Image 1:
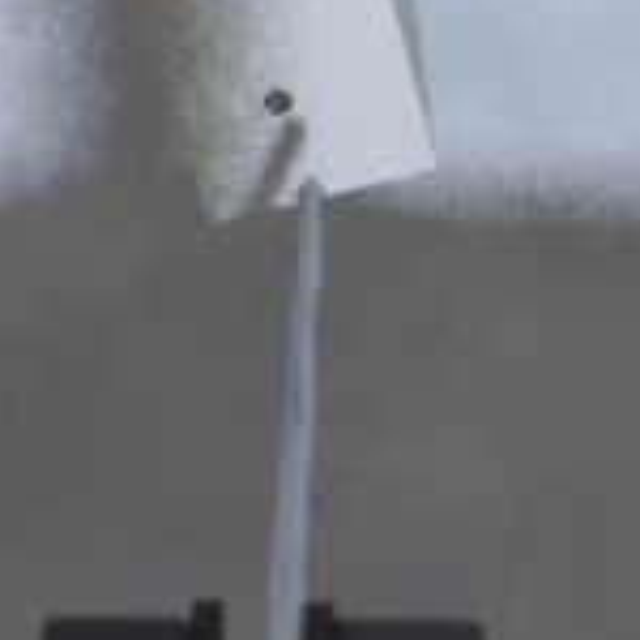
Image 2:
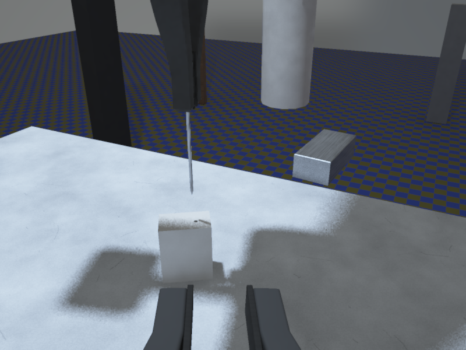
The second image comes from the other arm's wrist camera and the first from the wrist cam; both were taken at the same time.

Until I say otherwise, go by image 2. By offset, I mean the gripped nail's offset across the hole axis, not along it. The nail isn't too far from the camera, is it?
Yes, it is.
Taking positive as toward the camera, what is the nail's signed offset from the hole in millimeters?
-2.8 mm
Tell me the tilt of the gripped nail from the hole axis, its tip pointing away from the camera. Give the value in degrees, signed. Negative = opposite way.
2.4
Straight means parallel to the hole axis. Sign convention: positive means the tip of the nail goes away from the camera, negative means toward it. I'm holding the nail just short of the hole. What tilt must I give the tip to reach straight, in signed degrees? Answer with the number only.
-2.4
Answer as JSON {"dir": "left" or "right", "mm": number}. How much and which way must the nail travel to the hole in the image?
{"dir": "right", "mm": 1.5}
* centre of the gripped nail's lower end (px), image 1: (311, 175)
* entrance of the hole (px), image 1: (278, 103)
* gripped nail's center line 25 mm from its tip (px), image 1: (301, 356)
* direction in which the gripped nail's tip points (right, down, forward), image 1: [0.02, -0.39, 0.92]
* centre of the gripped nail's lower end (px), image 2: (192, 194)
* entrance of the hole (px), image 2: (195, 221)
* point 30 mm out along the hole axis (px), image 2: (193, 177)
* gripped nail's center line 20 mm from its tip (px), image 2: (190, 165)
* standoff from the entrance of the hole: 17.0 mm
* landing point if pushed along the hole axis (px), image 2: (193, 218)
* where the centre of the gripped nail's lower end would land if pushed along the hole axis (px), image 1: (308, 78)
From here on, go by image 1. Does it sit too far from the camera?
No.
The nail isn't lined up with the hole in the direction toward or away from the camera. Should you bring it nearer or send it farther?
Farther
